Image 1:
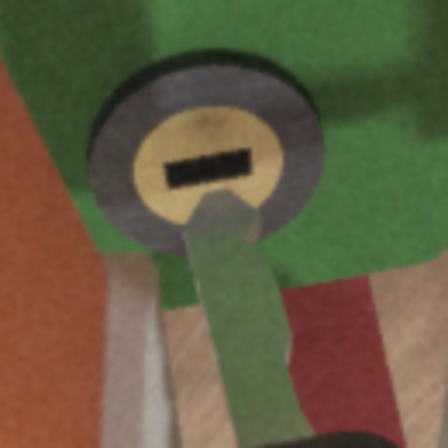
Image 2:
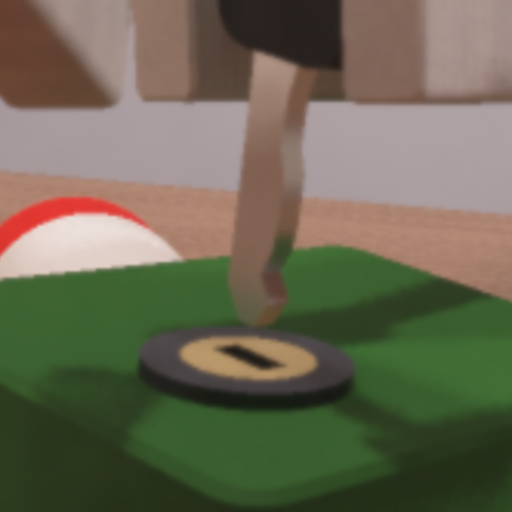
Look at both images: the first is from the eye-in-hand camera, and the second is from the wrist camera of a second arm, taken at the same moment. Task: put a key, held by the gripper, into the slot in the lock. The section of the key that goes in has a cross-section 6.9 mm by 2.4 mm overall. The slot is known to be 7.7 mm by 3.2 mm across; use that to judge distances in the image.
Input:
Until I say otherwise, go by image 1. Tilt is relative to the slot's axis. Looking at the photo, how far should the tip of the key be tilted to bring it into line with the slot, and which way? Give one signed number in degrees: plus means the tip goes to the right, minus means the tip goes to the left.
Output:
3°
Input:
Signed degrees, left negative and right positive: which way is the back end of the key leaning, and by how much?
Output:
+3°
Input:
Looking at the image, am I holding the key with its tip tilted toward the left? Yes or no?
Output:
Yes
